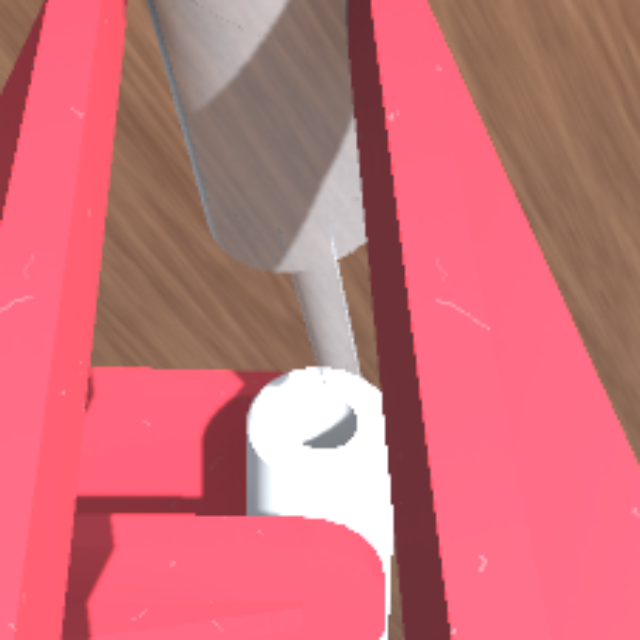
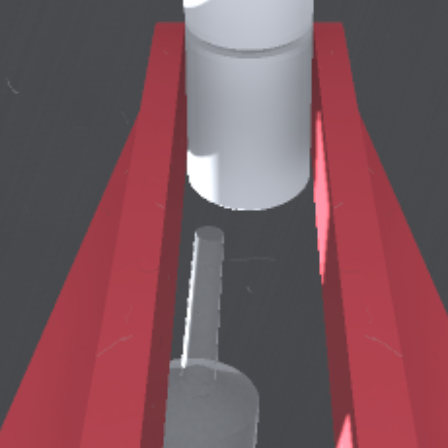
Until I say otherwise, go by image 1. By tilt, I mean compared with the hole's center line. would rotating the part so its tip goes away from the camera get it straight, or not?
no

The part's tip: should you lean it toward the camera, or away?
toward

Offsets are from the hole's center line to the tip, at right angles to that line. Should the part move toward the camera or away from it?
away

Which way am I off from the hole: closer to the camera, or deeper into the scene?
Closer to the camera.

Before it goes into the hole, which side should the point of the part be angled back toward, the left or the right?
It should be angled back toward the left.

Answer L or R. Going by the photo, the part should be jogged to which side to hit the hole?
L
